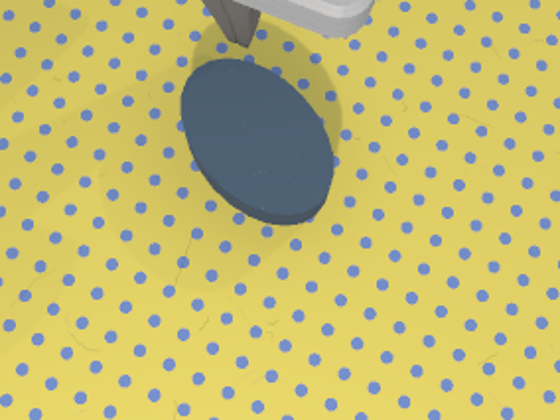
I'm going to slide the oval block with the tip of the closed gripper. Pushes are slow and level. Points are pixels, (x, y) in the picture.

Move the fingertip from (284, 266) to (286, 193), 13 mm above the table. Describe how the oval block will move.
It slides, and turns counterclockwise by about 10° (seen from above).
